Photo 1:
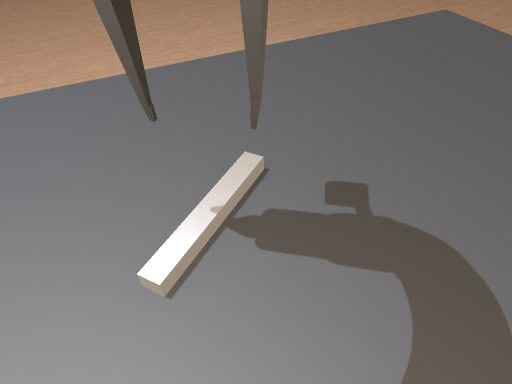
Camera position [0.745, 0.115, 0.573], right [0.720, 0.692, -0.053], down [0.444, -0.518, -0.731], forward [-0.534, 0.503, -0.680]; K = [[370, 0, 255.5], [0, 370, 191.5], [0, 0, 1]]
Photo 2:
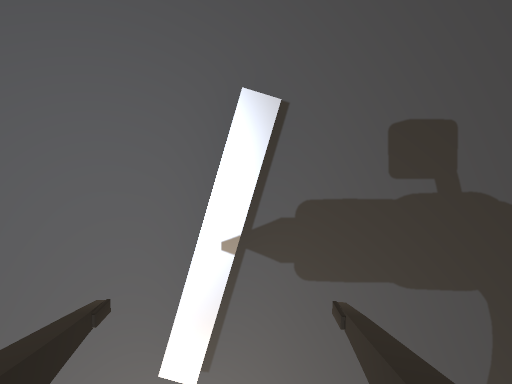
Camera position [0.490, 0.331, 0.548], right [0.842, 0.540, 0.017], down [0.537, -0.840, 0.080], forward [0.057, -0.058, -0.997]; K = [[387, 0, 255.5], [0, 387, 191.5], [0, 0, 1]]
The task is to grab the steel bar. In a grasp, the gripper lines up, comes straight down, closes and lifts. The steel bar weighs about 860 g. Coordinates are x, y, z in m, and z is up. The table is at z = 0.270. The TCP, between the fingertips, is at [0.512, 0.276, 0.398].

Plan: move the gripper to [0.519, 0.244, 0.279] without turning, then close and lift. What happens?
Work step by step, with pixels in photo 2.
Open fingertips: [155, 285] and [279, 287]
Their height above the table: 0.009 m
Way in: clear.
The fingers overlap it by 0.011 m from their tips.
Width at the pads: 0.028 m
Once gripped, the pads press on it about 10° from head-on.
Weight: about 860 g
Center of mass: [219, 238], 0.036 m horizontally from the middle of where it's gripped
That's more twist than the pads can resist.
Answer: It swings in the fingers, since they grip too far from its center of mass.

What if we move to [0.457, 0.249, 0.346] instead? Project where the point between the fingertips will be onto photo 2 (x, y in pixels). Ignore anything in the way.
[113, 257]

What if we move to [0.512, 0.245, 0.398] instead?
[180, 370]

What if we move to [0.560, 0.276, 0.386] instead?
[316, 352]

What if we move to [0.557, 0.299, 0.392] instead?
[342, 312]
